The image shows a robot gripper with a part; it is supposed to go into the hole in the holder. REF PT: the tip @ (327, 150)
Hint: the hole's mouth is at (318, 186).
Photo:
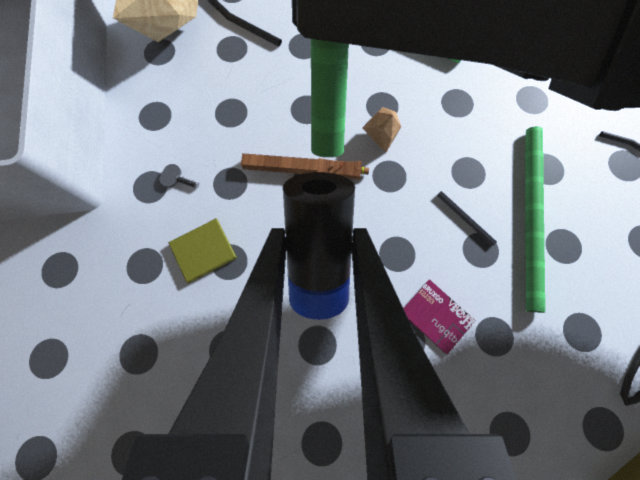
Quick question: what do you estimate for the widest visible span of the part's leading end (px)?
33
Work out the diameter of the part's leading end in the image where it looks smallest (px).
13
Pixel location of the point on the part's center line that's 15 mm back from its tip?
(328, 95)
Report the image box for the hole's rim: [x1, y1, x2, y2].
[301, 179, 336, 194]
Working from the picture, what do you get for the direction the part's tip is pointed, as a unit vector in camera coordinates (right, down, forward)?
[-0.01, 0.81, 0.59]
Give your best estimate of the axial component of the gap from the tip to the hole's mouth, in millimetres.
10.8
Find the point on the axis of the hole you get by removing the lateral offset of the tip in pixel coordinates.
(318, 151)
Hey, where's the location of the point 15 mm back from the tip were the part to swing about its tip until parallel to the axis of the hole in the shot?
(328, 94)
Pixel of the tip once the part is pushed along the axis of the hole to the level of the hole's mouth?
(327, 186)
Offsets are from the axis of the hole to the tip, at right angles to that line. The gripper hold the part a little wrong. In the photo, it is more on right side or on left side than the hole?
Right side
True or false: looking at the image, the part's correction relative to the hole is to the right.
False
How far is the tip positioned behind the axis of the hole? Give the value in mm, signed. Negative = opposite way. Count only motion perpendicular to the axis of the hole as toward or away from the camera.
0.4
